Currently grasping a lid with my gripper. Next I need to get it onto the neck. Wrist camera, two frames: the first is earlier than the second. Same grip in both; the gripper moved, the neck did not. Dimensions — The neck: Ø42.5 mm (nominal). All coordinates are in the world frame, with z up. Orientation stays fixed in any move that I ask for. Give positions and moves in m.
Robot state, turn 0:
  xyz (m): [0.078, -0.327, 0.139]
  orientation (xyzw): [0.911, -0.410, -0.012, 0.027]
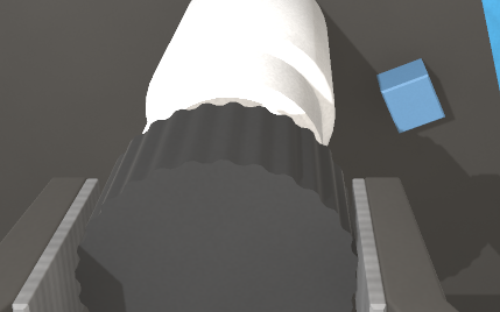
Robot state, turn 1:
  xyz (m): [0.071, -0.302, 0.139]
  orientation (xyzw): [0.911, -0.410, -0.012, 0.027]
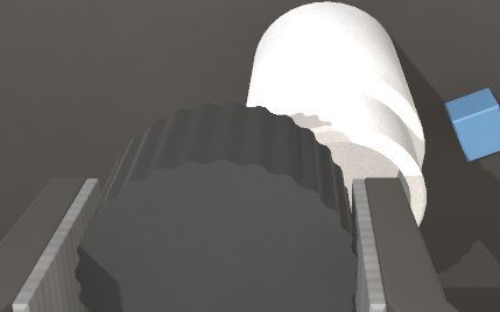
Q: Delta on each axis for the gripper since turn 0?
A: [-0.007, 0.025, 0.000]

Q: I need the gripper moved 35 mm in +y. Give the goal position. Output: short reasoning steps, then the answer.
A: Now at [0.071, -0.302, 0.139]
Move by [0.000, 0.035, 0.000]
x: 0.071 + 0.000 = 0.071
y: -0.302 + 0.035 = -0.267
z: 0.139 + 0.000 = 0.139
So: [0.071, -0.267, 0.139]
